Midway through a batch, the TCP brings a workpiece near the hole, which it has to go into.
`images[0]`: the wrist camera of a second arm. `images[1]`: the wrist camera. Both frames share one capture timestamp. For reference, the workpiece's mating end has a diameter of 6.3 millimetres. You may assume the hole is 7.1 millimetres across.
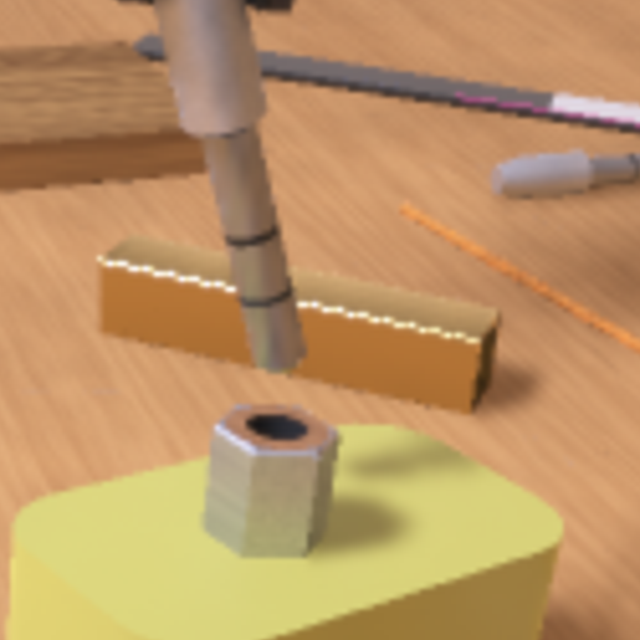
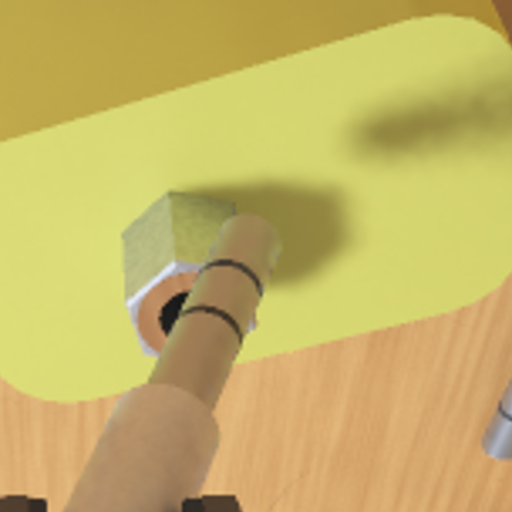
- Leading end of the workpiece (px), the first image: [282, 363]
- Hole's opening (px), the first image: [277, 427]
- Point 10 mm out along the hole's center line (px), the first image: [288, 343]
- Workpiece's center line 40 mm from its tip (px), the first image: [204, 23]
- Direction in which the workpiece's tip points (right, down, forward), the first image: [0.19, 0.76, 0.62]
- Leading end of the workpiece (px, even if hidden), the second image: [251, 237]
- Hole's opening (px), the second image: [192, 317]
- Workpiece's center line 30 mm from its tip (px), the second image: [165, 428]
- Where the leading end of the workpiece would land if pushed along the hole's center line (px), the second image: [249, 223]
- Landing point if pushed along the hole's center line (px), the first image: [279, 383]
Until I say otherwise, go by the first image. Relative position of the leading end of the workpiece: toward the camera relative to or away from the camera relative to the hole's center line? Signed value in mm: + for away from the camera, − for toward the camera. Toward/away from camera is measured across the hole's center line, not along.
12.6
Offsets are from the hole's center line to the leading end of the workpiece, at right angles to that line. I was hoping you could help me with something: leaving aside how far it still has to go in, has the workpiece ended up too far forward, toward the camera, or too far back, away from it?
back
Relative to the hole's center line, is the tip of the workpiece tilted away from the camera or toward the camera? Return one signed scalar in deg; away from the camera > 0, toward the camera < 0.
7.0
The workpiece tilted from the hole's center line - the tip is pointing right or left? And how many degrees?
Right, 18.2°
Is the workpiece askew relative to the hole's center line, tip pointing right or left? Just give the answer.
Right
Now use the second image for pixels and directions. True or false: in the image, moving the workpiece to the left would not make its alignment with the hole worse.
True
